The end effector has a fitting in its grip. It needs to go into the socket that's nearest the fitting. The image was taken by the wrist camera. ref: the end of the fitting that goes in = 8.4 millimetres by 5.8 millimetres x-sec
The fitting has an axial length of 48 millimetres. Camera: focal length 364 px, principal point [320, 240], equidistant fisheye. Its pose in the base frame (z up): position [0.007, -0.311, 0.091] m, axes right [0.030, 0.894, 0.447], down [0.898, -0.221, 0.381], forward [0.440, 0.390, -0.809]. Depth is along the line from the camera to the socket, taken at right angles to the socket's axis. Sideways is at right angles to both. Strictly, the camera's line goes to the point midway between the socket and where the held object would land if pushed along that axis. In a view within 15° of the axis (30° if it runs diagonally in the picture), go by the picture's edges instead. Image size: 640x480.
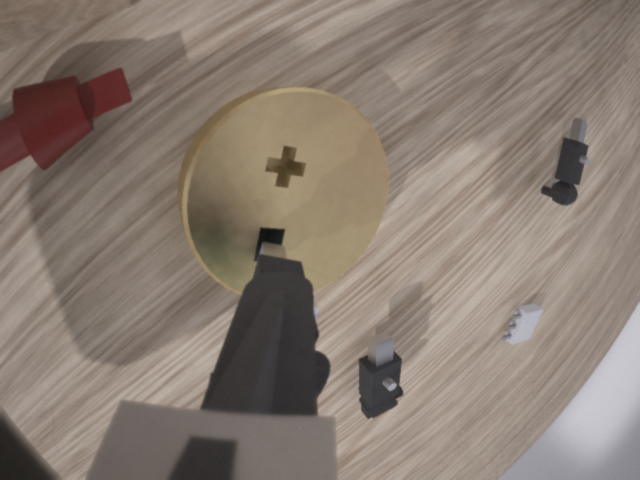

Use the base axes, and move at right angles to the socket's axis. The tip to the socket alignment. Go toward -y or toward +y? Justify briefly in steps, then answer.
Move to the right ≈ 1.5 mm, along [-0.49, 0.87, 0.00]
Move further from the camera ≈ -0.2 mm, along [0.87, 0.49, 0.00]
y: 1.5 × 0.87 + -0.2 × 0.49 = 1.2 mm
Answer: +y
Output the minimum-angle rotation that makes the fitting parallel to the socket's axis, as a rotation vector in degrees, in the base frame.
[-16, -7, 0]
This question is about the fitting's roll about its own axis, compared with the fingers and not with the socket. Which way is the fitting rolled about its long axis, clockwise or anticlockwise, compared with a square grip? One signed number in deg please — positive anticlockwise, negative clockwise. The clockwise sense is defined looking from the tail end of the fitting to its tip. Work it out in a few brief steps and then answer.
Across its tip, its midline runs from [260, 252] to [277, 255]
Square in the fingers, that would run from [260, 254] to [277, 252]
So it's rolled about 18° clockwise
Answer: -18
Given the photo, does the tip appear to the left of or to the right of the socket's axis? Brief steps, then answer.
Tip at [269, 253], socket at [269, 245]
Gap along the axis ≈ 2.9 mm
Pushed straight in, it lands at [265, 249]
Its miss has a component of 5.6 px to the left
Scale that way ≈ 3.66 px/mm
Offset = 5.6 / 3.66 = 1.5 mm
Answer: left
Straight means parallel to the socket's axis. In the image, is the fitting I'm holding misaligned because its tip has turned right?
Yes
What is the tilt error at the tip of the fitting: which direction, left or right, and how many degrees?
Right, 18°
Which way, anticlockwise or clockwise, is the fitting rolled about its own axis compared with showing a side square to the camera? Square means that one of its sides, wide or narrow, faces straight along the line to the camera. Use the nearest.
clockwise
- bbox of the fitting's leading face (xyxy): [257, 241, 280, 264]
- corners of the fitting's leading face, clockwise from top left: [264, 241], [280, 245], [274, 264], [257, 261]
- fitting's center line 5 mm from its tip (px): [270, 264]
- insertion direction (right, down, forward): [-0.45, -0.38, 0.81]
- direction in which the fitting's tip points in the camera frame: [-0.18, -0.54, 0.82]
